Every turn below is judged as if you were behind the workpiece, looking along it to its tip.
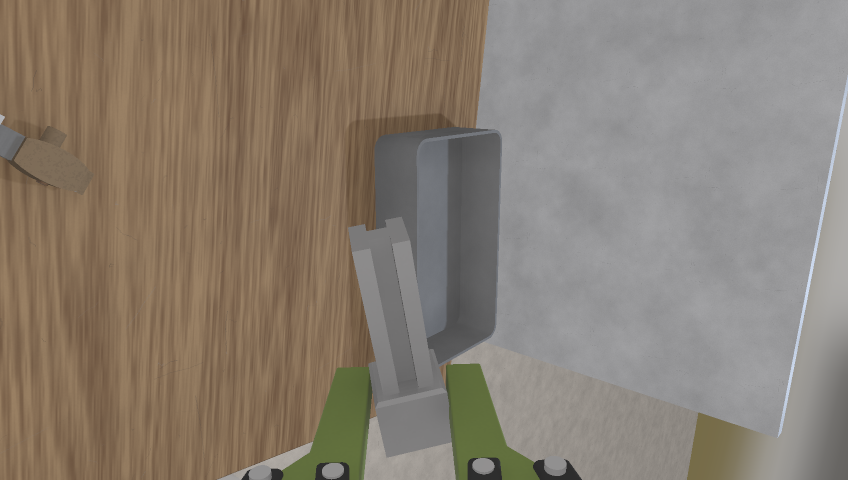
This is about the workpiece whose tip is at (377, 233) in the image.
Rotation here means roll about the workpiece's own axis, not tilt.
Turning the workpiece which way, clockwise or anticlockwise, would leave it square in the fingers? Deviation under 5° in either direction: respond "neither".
anticlockwise
